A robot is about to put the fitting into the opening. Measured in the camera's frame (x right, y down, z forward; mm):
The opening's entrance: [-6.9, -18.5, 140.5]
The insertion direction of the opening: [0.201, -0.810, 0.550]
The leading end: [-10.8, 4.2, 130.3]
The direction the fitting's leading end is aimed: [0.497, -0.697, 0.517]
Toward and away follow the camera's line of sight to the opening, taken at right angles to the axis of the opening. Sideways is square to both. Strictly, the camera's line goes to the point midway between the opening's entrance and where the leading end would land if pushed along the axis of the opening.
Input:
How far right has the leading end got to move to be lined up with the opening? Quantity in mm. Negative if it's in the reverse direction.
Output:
-2.0
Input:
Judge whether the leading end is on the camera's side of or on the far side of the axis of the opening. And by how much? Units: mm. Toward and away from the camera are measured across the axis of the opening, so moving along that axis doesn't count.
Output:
3.9 mm to the far side
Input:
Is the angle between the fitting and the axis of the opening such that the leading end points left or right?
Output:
Right
